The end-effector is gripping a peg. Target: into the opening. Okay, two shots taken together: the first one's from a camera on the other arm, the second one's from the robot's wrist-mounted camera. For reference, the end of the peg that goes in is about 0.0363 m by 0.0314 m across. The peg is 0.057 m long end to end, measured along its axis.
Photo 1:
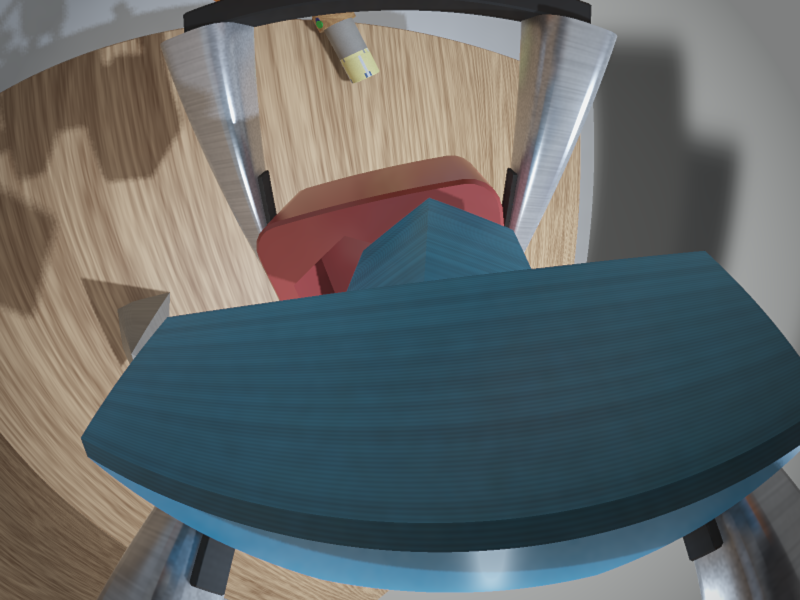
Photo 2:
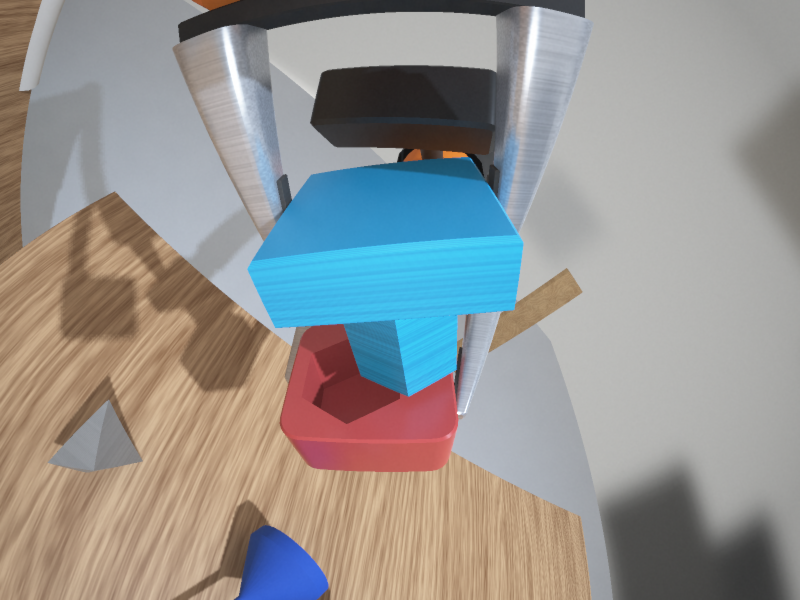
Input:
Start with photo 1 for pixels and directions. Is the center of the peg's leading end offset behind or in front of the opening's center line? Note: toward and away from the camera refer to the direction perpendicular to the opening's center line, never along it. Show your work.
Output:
Photo 1: leading end at [443, 276], opening at [367, 304]
Photo 2: leading end at [407, 352], opening at [352, 375]
Let g be the gap along the axis, d the offset away from photo 1's camera, and s the offset to the right in photo 1
s ≈ 17.3 mm
In photo 1 it looks -8.5 mm out along the axis: 0.6 g + 0.78 d - 0.14 s = -8.5
In photo 2 it looks 3.3 mm out along the axis: 0.6 g - 0.7 d - 0.39 s = 3.3
Solving: g = 4.0 mm, d = -10.9 mm
So: In front

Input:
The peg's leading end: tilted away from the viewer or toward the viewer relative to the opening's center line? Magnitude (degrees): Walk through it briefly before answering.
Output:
If it were straight, the peg would be seen about 32° from end-on
It's seen about 32° from end-on
Its rear end leans 32 - 32 = 0°
So: 0 degrees

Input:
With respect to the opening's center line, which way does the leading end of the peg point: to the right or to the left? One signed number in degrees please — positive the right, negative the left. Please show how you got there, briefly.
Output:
Leading end at [443, 276]
50 mm back along its center line: [440, 523]
If it were straight, that would be at [478, 520]
The difference has a component of 36.4 px to the left
At about 8.92 px/mm, that's 36.4 / 8.92 = 4.1 mm
Its rear end leans asin(4.1 / 50) = 5° that way, so its leading end points to the right
So: 5

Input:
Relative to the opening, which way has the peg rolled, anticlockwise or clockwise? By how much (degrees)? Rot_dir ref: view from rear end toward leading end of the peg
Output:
0 degrees
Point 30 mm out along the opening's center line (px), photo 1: [353, 405]
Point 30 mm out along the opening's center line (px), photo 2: [337, 311]
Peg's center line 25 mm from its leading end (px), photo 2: [399, 297]
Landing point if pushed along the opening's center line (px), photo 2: [408, 359]
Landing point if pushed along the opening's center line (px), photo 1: [441, 267]
